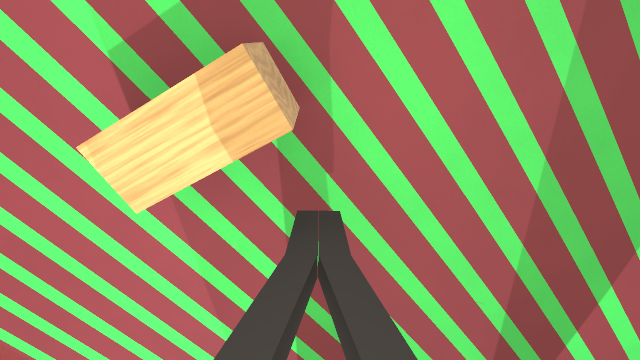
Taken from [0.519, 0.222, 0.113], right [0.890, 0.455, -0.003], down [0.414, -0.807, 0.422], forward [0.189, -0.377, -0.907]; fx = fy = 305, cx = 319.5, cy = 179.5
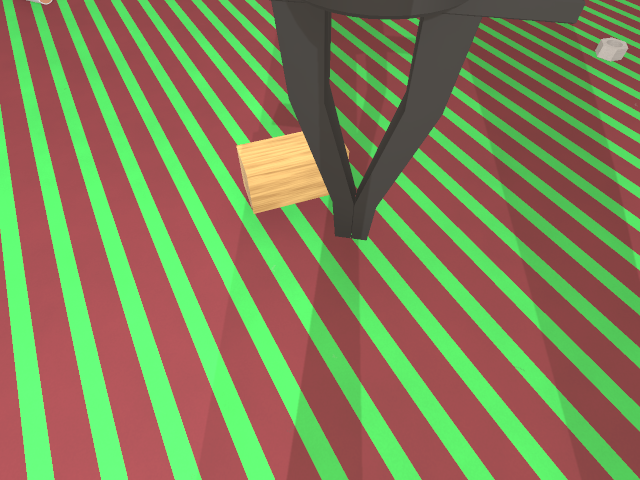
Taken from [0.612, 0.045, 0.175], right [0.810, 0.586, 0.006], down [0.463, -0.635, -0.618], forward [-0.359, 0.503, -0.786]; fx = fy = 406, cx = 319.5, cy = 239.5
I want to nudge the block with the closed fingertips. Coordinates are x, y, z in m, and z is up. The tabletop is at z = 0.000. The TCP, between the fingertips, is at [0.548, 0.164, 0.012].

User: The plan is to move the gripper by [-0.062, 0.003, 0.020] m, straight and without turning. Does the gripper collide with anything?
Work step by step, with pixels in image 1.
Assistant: Path of the gripper's tip: [318, 221] to [130, 166]
Height above the table: 0.012 m to 0.032 m
After 0.040 m, a finger hits the block at [181, 187].
Answer: Yes
